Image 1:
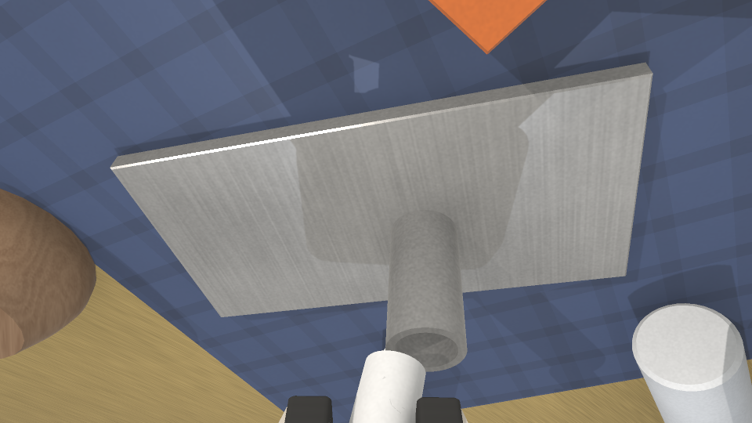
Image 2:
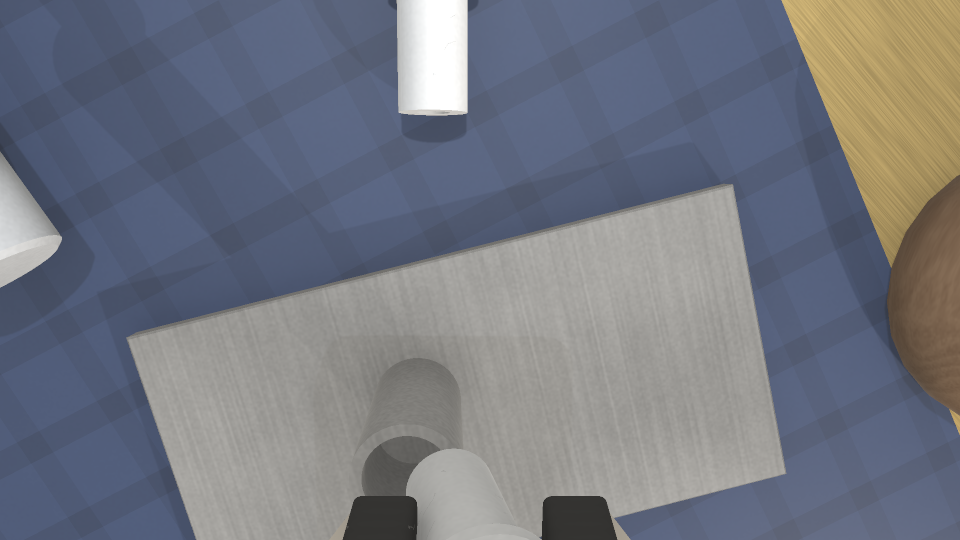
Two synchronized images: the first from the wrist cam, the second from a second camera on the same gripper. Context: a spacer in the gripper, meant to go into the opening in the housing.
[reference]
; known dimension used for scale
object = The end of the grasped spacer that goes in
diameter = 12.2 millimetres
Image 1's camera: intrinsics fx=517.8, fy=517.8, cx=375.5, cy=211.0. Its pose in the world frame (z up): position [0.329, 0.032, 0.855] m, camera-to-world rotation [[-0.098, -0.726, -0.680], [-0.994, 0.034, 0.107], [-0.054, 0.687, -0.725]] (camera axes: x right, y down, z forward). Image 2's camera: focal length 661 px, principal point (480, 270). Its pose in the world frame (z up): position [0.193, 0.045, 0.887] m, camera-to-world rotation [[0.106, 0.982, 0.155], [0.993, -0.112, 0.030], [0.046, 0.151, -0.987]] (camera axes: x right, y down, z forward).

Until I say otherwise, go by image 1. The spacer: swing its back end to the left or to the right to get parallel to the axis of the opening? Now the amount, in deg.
Right, 9°

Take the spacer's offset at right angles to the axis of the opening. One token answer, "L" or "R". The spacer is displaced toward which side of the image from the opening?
L

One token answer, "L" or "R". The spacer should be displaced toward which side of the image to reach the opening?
R

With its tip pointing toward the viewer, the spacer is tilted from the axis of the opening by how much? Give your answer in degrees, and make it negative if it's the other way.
-1
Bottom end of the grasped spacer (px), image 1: (395, 368)
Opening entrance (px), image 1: (426, 350)
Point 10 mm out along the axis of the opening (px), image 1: (426, 397)
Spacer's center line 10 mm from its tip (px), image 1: (385, 416)
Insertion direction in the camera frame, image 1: [0.05, -0.69, 0.73]
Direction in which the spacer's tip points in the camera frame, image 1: [0.22, -0.66, 0.72]
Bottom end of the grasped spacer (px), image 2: (449, 490)
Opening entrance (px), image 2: (407, 479)
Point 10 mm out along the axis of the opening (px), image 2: (402, 515)
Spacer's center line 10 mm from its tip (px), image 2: (463, 529)
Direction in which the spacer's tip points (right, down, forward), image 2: [-0.21, -0.16, 0.97]
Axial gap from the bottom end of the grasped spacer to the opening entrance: 4 mm
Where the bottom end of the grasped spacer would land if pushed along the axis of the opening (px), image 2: (449, 476)
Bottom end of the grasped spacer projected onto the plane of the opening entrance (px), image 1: (395, 349)
